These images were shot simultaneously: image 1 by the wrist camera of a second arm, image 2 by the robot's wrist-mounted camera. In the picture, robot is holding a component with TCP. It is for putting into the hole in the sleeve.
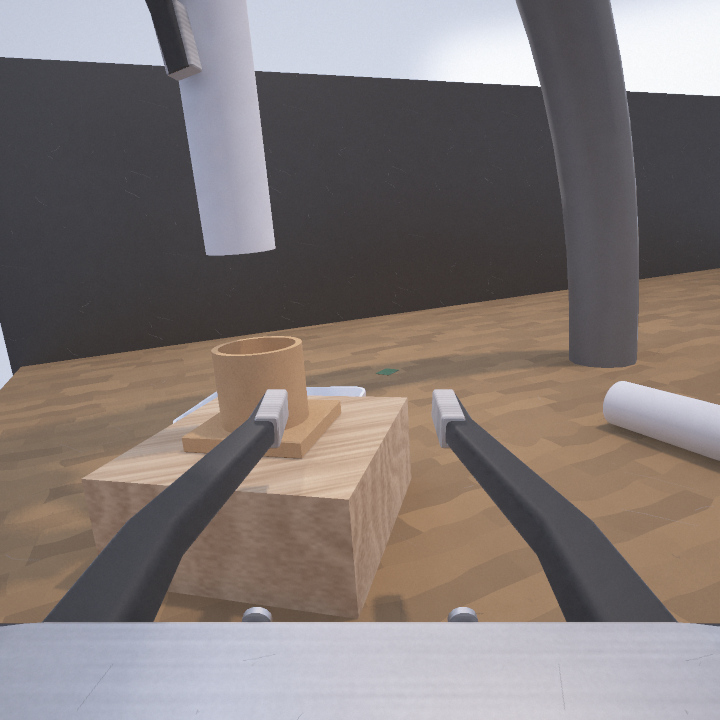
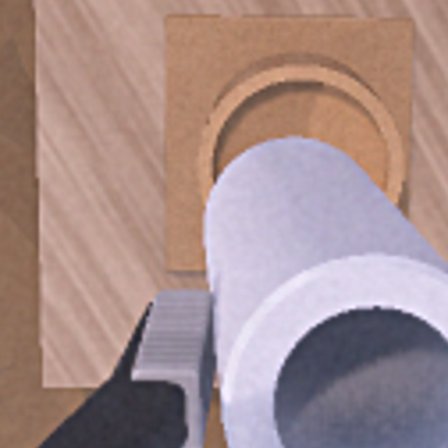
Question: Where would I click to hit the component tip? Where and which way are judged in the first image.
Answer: (241, 251)
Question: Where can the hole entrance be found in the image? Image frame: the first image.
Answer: (257, 345)
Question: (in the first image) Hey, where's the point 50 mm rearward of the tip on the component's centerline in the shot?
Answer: (225, 138)
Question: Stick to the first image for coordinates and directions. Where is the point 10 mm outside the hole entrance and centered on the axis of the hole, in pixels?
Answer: (254, 325)
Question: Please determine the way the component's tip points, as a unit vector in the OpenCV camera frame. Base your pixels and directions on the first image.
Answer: [0.07, 0.95, 0.30]
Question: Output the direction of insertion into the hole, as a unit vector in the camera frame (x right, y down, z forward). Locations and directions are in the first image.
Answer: [0.07, 0.97, 0.24]
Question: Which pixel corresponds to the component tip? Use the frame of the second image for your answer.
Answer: (293, 226)
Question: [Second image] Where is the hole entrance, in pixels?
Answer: (301, 168)
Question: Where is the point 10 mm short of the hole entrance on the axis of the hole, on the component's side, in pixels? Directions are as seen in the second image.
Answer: (302, 175)
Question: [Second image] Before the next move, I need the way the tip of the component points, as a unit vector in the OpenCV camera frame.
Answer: [-0.11, -0.16, 0.98]
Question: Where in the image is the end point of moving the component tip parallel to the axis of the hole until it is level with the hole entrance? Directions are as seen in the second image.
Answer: (289, 185)
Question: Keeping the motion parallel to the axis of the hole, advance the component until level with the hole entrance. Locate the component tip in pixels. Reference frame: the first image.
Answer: (252, 344)
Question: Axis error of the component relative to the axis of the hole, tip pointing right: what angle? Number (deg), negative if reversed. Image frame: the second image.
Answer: -3.5
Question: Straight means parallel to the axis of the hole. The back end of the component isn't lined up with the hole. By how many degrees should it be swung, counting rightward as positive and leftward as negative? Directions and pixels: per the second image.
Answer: -3.5°
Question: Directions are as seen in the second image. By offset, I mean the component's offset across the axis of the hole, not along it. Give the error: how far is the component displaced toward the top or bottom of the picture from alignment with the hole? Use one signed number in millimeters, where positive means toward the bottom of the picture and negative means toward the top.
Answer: +3.7 mm
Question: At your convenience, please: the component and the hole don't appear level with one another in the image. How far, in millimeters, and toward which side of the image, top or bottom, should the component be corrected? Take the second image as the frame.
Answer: Toward the top, 3.7 mm
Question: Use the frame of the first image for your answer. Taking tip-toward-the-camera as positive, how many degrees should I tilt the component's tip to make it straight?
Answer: 3.5 degrees
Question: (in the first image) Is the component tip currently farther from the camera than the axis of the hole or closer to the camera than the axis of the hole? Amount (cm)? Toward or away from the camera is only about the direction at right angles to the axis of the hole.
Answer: farther, 0.38 cm
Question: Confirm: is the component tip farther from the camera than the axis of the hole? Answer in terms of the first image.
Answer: yes
